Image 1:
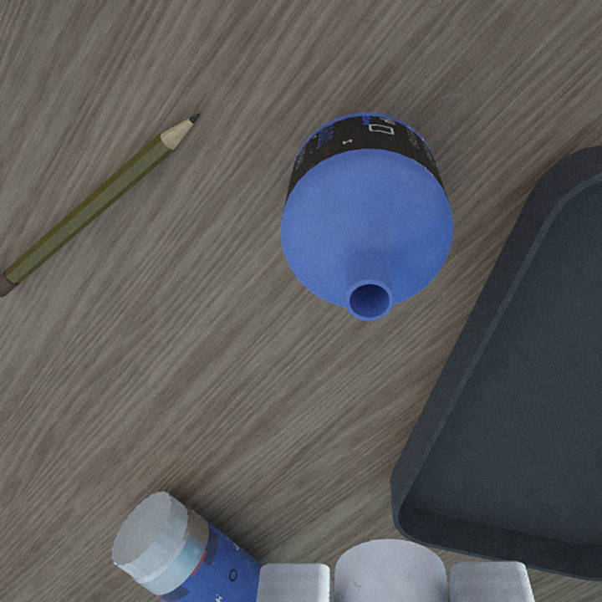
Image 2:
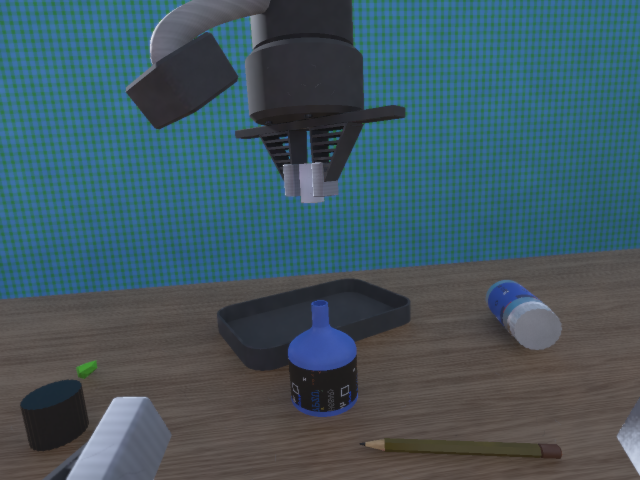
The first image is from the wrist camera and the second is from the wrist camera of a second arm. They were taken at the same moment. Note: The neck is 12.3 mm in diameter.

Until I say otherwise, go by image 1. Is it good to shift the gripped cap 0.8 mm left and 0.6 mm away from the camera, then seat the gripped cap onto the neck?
Yes. It's already straight, so go ahead.
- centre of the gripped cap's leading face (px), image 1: (389, 571)
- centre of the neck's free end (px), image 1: (369, 301)
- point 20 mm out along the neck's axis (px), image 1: (372, 349)
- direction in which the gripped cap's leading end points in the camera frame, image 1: [0.07, -0.55, 0.83]
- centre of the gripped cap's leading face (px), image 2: (312, 202)
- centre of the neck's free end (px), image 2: (319, 303)
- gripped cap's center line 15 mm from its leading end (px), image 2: (311, 180)
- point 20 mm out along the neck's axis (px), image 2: (318, 277)
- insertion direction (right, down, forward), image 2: [0.05, 0.98, 0.19]
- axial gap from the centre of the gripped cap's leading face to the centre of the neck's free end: 74.4 mm
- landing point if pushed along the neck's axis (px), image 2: (318, 303)
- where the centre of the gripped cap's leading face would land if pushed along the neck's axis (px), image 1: (372, 298)
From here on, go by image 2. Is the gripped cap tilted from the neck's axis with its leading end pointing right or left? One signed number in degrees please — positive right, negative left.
0
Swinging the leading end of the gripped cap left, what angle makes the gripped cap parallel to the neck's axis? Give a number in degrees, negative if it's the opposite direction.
0
